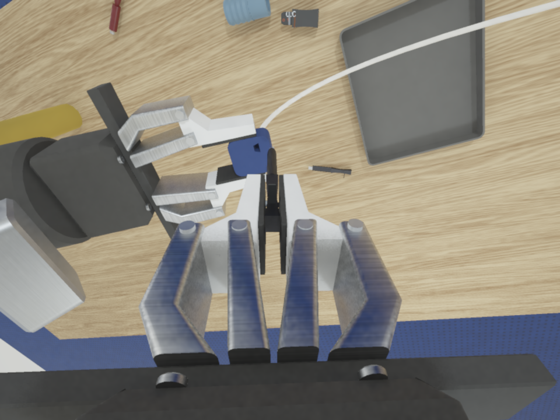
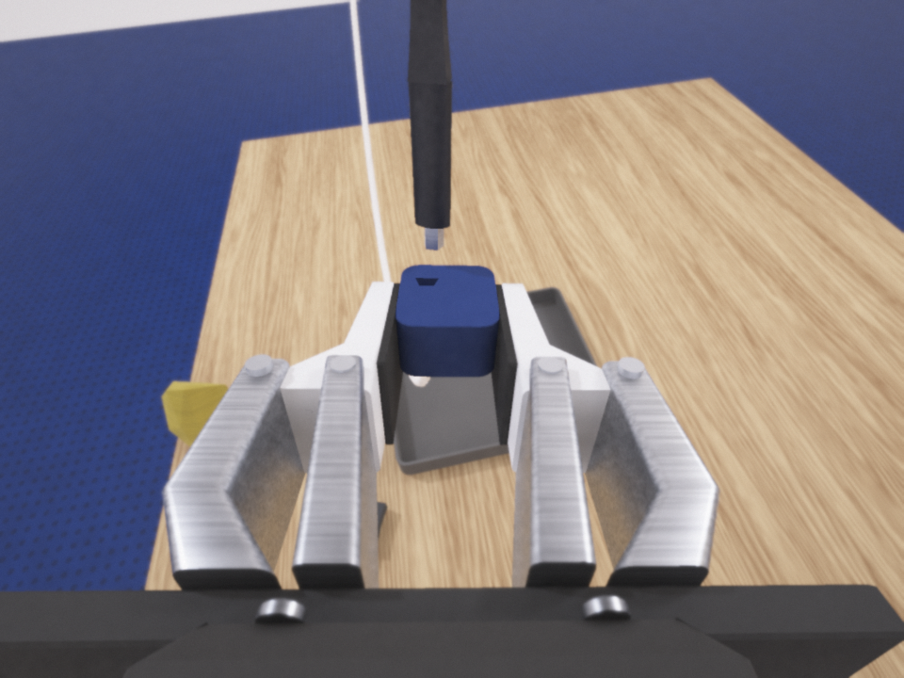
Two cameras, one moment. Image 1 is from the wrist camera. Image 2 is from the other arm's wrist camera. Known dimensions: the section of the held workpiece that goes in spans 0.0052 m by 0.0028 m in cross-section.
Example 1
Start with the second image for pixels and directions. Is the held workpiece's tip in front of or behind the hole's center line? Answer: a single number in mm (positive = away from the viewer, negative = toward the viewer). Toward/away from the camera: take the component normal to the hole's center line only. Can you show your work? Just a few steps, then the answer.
The second image: tip at (433, 247), hole at (426, 281)
The first image: tip at (271, 150), hole at (256, 148)
Let g be the gap along the axis, d the offset away from the second image's camera, and s the offset to the right in the second image
s ≈ 1.8 mm
In the second image it looks 8.8 mm out along the axis: 0.83 g + 0.55 d - 0.01 s = 8.8
In the first image it looks 9.0 mm across the axis (right is positive): 0.93 d + 0.37 s = 9.0
Solving: g = 4.7 mm, d = 9.0 mm
So: 9.0
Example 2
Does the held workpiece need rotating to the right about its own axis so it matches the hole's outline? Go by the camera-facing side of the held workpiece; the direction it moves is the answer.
Yes
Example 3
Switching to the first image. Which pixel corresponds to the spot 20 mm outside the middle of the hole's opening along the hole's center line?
(255, 162)
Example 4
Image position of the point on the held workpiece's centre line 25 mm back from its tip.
(272, 169)
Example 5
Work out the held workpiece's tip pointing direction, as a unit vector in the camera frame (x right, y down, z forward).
[-0.04, -0.59, 0.81]
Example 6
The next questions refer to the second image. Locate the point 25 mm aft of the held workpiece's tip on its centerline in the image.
(431, 146)
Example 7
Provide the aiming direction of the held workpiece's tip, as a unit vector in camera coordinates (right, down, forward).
[-0.03, 0.75, 0.66]
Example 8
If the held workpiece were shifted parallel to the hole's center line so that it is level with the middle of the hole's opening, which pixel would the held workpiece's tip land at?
(433, 262)
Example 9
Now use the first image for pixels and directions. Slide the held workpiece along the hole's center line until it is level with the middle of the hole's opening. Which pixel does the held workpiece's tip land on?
(271, 147)
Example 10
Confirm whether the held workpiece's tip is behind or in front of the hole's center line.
In front
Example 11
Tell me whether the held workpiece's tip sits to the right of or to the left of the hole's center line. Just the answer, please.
Right
